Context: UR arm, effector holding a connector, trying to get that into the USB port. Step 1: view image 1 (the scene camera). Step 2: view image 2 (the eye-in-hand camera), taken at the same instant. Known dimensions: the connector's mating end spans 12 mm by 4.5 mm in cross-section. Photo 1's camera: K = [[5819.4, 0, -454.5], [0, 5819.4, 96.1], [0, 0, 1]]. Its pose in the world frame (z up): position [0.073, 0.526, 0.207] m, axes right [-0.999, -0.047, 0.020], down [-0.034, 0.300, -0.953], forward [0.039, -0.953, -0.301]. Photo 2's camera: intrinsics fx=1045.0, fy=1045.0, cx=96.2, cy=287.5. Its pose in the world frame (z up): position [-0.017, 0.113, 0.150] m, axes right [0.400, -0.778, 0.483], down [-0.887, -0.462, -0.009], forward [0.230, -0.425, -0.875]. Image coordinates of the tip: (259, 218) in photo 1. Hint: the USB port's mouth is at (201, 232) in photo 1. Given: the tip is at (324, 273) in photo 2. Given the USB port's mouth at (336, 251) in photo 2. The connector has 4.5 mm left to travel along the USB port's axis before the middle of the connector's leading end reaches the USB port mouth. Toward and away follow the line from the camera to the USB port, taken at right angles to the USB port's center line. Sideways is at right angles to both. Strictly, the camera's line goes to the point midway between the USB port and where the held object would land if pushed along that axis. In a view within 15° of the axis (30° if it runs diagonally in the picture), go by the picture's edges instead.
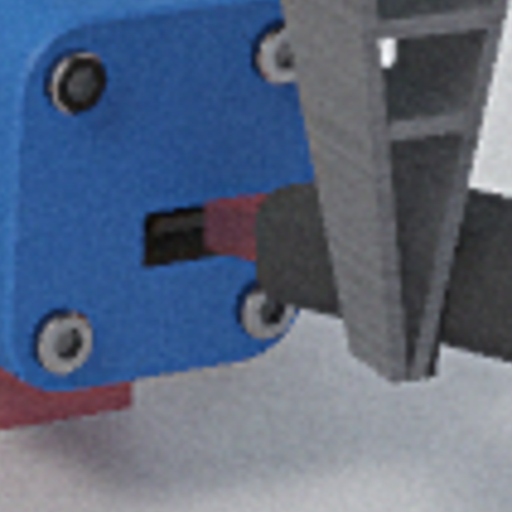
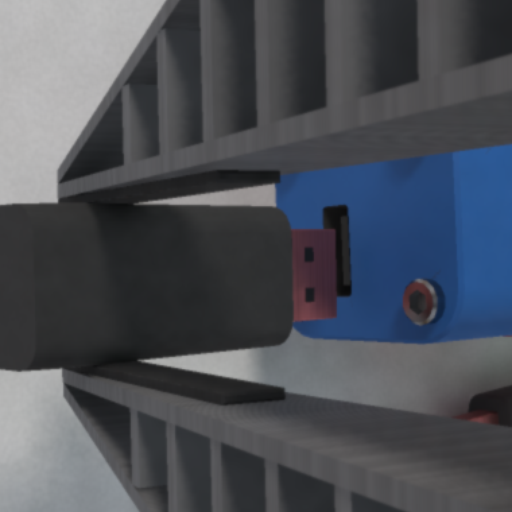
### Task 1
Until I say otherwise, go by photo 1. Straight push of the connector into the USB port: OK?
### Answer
No. Tilt the connector's back end 8° down in the image and 5° away from the camera, pivoting on its tip. Move the connector 3.5 mm down in the image and 1.4 mm towards the camera. Then push it straight in.
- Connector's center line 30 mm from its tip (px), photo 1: (456, 265)
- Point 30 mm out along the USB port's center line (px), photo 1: (396, 335)
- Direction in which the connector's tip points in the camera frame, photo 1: [-0.45, -0.12, 0.88]
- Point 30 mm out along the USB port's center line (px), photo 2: (155, 258)
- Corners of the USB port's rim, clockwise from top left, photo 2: (322, 206), (348, 204), (352, 296), (326, 296)
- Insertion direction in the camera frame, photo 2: [0.87, -0.05, 0.48]
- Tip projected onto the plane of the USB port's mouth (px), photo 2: (349, 272)
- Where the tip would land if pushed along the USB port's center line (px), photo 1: (230, 203)
